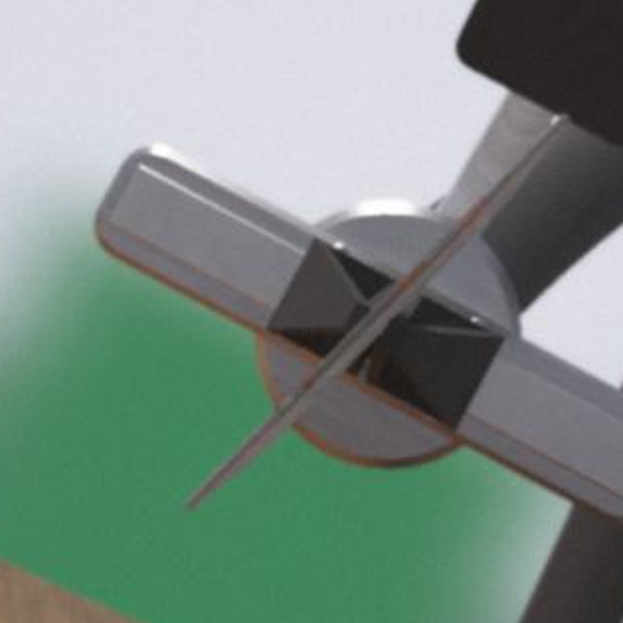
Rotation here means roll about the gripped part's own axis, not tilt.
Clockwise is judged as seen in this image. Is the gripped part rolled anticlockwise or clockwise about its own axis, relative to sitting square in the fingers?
Clockwise
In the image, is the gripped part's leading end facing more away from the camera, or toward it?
Toward
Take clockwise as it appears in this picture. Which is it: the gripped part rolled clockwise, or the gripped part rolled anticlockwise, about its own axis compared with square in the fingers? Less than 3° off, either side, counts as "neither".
Clockwise
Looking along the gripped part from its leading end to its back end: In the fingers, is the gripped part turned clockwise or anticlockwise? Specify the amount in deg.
16° clockwise
